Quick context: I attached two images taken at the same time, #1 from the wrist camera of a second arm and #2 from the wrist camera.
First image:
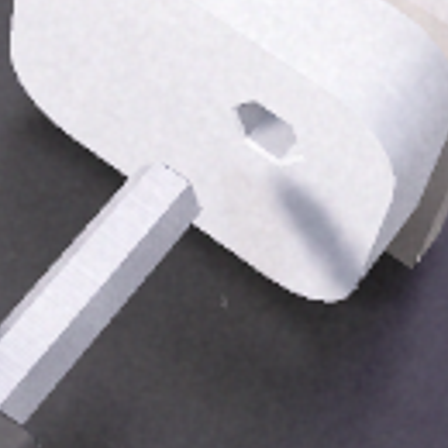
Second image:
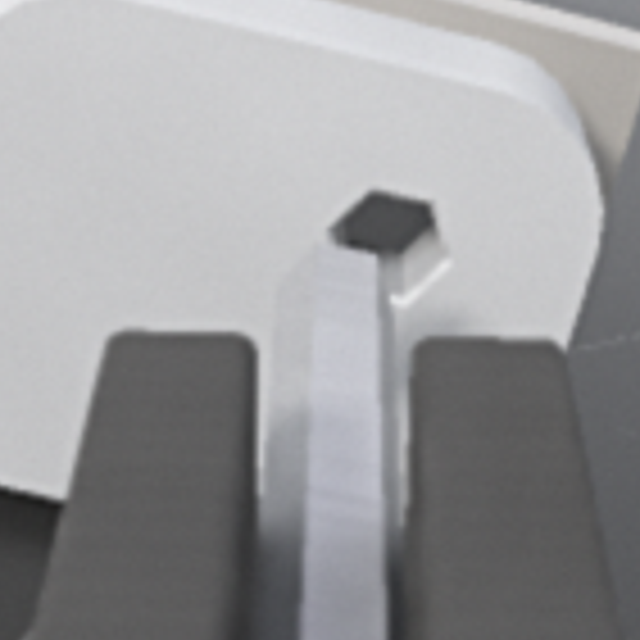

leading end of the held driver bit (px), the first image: (172, 186)
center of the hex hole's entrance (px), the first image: (266, 133)
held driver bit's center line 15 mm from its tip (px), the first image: (91, 281)
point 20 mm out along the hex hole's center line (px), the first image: (163, 256)
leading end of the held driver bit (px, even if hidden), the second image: (335, 292)
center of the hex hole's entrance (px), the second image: (389, 247)
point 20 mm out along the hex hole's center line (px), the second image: (393, 349)
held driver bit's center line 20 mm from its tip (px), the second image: (333, 409)
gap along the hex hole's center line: 12.5 mm
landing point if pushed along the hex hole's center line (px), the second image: (336, 232)
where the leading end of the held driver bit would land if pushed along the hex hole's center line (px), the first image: (236, 112)
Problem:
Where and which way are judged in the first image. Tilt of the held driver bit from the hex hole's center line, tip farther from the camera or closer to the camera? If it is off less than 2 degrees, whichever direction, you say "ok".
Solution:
ok
